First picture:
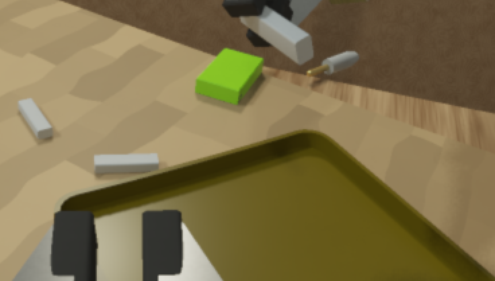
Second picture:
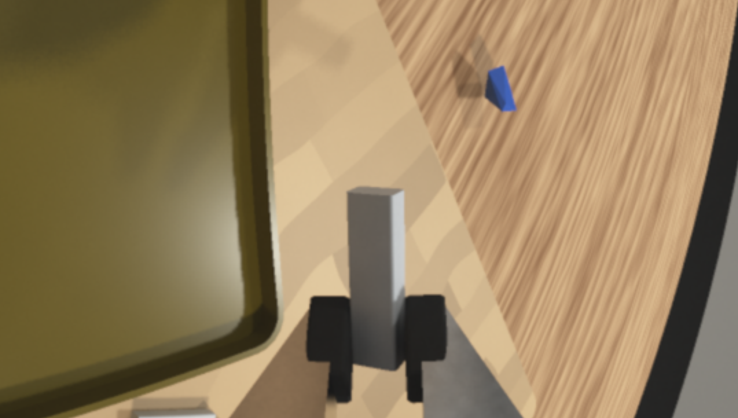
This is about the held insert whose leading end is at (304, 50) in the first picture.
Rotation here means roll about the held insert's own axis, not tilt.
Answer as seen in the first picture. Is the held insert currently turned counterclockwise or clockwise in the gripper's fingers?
clockwise

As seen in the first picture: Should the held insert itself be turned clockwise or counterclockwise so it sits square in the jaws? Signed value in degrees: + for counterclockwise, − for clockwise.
21

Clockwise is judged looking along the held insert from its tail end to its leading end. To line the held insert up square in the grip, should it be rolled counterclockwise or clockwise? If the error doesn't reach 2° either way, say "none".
clockwise

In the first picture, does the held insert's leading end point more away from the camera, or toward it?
toward
